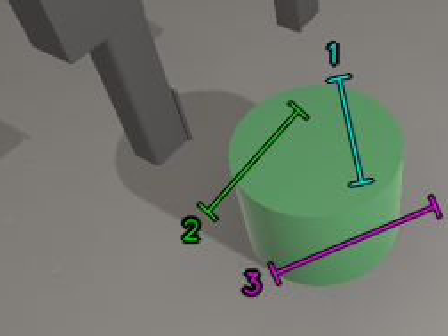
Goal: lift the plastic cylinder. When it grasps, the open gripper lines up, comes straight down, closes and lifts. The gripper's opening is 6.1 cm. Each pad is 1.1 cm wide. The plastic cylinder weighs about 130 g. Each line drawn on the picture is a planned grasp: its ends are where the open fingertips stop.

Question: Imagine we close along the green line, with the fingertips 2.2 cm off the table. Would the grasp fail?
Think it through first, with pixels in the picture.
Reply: Open fingertips: (207, 211) and (298, 110)
Way in: clear.
The fingers overlap it by 2.5 cm from their tips.
They only catch its edge, so the first finger pushes it aside.
Answer: Yes
